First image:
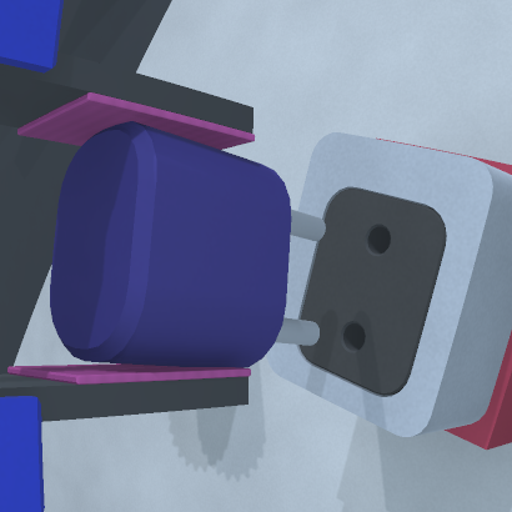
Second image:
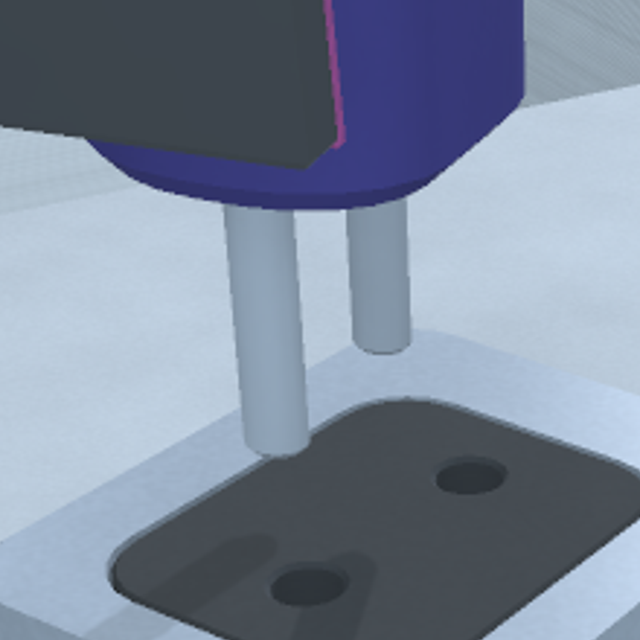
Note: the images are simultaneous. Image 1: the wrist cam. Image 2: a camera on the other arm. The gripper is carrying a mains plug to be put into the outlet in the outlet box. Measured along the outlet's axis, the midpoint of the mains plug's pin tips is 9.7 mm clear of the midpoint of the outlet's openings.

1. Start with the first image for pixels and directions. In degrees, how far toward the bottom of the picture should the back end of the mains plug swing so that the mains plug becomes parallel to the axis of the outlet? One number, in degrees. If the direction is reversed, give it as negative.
4
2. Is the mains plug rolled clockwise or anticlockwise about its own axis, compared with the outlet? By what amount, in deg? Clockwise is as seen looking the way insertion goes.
anticlockwise, 17 deg
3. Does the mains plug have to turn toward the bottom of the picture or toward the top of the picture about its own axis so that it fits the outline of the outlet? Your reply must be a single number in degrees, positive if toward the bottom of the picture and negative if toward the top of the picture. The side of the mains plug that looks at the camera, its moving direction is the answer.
17
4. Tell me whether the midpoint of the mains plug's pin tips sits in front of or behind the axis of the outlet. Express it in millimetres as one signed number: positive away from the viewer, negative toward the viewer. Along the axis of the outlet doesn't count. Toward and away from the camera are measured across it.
4.1
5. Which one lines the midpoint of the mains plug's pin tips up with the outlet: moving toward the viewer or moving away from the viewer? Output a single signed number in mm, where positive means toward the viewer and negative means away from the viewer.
4.1
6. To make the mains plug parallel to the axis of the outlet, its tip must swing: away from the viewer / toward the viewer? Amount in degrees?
toward, 1 deg
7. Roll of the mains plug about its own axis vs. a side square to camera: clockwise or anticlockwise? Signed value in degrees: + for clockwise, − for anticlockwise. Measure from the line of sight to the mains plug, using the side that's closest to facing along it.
-11
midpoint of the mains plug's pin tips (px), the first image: [315, 281]
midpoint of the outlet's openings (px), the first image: [365, 289]
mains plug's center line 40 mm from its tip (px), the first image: [134, 246]
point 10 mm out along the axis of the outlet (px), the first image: [331, 286]
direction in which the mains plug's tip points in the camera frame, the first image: [0.65, 0.08, 0.76]
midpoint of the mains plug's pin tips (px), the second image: [332, 394]
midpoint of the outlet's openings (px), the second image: [391, 526]
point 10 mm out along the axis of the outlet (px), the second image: [379, 405]
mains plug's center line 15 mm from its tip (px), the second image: [320, 188]
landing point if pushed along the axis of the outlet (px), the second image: [346, 511]
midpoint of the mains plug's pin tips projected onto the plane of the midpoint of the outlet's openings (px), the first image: [348, 284]
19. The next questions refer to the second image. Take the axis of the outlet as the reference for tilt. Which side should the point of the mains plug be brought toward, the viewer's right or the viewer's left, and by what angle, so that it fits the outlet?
The viewer's right, 3°
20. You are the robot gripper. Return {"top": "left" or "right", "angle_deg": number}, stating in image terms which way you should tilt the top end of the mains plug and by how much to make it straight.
{"top": "left", "angle_deg": 3}
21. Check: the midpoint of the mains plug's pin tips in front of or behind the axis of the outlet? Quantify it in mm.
behind, 2.6 mm
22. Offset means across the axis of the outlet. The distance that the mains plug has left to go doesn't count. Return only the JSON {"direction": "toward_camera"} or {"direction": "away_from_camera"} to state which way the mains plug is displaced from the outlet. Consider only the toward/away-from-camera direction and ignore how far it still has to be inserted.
{"direction": "away_from_camera"}
